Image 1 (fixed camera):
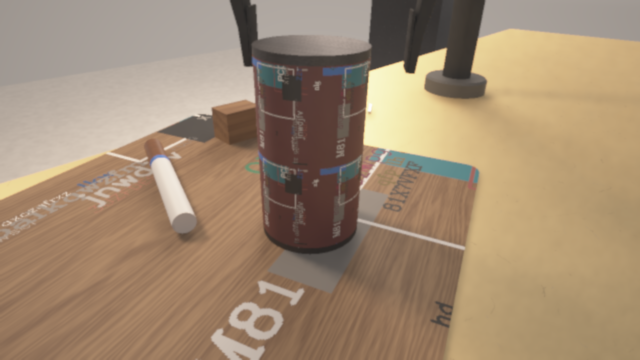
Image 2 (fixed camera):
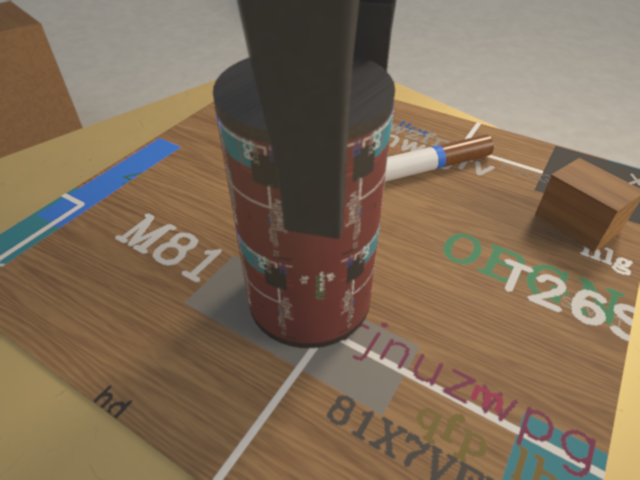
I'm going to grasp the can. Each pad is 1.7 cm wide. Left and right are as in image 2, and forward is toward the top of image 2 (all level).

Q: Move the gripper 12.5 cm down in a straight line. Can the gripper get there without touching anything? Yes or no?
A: No
